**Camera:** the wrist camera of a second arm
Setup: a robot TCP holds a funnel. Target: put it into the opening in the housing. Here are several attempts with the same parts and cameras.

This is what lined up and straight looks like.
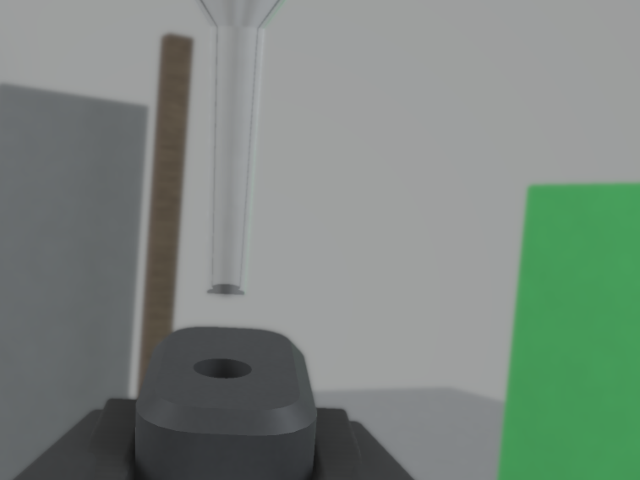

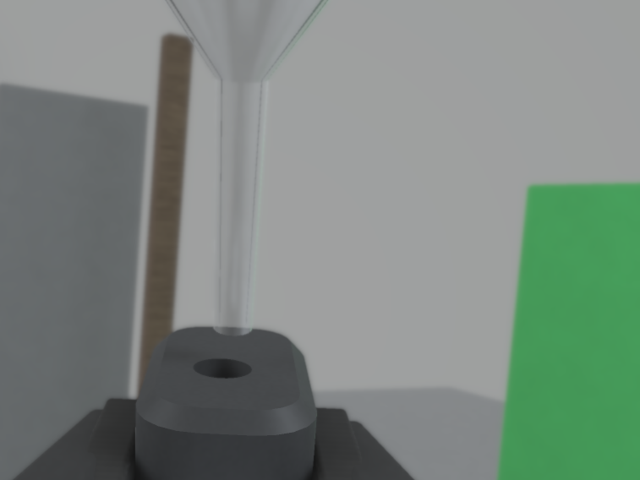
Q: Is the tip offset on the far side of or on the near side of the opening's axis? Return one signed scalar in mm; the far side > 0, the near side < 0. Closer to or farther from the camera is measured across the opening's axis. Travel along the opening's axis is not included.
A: 3

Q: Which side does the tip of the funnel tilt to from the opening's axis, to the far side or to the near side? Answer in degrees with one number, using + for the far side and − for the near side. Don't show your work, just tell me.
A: 6

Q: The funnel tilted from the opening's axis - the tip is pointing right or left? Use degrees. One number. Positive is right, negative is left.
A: 1
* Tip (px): [232, 328]

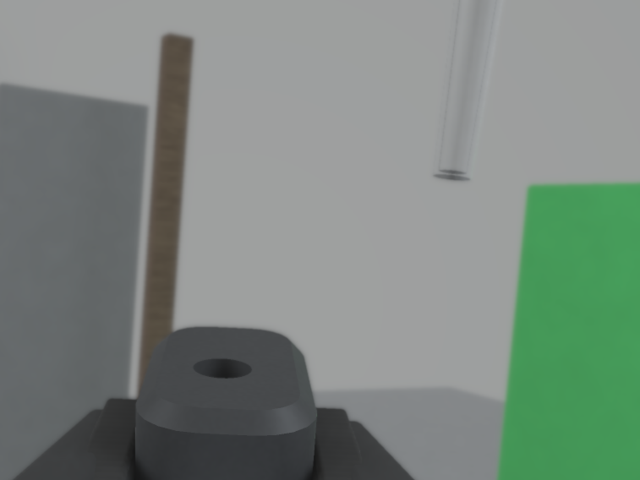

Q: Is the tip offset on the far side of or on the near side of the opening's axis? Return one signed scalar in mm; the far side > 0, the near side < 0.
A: 13

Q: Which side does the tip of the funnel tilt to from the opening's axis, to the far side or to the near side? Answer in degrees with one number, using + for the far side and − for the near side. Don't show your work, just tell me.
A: 3

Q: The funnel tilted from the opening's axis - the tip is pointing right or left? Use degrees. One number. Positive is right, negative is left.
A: -2
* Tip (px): [451, 177]

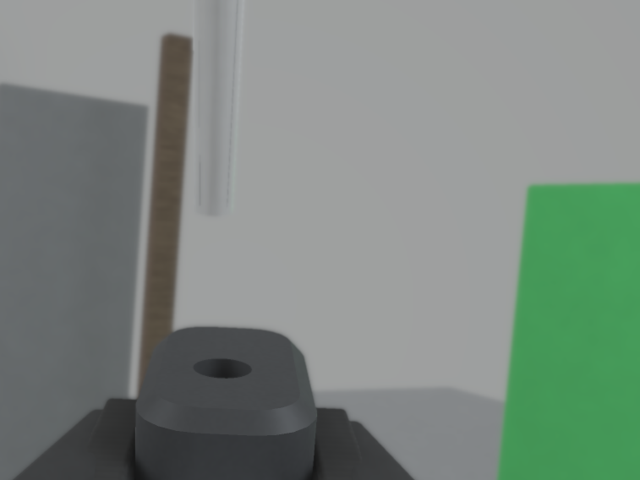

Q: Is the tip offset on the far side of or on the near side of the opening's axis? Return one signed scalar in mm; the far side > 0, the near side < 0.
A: 5

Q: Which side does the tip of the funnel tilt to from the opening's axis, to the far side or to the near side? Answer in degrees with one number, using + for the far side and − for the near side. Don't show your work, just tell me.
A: 7

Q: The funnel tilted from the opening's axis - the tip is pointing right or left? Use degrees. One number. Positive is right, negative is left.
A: 1
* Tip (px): [213, 211]
